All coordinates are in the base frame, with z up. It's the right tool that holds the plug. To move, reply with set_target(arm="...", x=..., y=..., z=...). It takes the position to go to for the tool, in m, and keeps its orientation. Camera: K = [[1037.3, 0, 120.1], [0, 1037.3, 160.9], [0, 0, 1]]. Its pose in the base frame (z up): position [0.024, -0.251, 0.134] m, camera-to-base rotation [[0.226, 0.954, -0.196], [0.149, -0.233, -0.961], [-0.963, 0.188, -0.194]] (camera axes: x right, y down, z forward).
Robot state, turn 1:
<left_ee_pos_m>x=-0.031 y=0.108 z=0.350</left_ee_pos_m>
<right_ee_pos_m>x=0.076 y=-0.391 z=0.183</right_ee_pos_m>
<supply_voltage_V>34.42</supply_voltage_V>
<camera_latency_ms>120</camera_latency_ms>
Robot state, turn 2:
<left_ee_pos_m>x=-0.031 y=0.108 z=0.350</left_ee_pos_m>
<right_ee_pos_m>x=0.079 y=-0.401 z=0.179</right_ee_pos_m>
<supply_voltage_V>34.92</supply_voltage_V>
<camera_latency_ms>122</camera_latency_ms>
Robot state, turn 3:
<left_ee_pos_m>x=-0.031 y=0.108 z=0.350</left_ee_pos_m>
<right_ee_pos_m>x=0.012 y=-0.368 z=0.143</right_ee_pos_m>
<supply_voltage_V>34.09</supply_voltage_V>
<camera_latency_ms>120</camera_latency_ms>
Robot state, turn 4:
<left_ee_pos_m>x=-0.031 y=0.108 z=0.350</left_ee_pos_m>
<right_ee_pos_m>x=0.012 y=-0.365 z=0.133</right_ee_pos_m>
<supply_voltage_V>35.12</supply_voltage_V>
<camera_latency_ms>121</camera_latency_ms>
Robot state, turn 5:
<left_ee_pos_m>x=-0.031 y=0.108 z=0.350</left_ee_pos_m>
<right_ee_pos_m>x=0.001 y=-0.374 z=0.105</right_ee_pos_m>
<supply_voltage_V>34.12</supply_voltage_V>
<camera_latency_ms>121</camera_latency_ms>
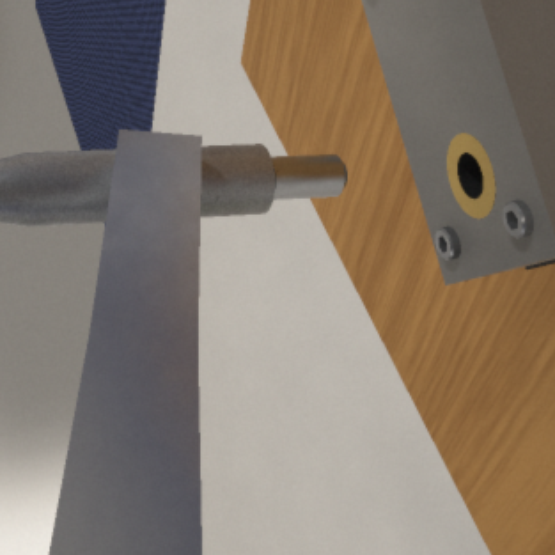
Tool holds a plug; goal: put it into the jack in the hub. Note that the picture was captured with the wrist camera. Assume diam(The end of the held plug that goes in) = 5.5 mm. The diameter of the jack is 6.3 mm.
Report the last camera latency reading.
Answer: 121 ms
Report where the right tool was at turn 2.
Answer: x=0.079 y=-0.401 z=0.179
